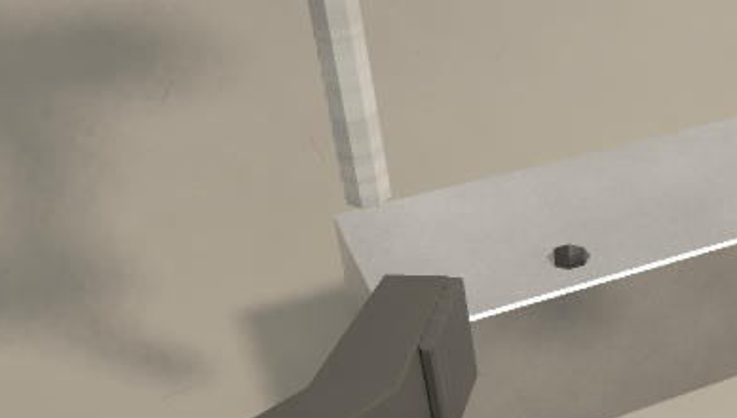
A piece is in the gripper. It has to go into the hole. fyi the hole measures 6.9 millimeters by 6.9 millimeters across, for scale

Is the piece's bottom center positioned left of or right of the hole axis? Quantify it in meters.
0.031 m left
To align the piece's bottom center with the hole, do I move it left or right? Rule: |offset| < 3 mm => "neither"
Right
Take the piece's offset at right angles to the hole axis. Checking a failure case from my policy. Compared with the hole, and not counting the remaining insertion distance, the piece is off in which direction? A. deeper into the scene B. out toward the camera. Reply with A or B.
B
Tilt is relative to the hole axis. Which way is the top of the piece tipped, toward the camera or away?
away
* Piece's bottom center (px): (368,198)
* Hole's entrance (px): (568,256)
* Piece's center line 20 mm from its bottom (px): (346,78)
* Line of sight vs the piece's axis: 60 degrees
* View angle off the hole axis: 53 degrees
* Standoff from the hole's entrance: 0.021 m
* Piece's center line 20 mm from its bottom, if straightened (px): (349,81)
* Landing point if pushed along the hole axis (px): (386,305)
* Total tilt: 3 degrees
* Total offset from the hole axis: 0.032 m
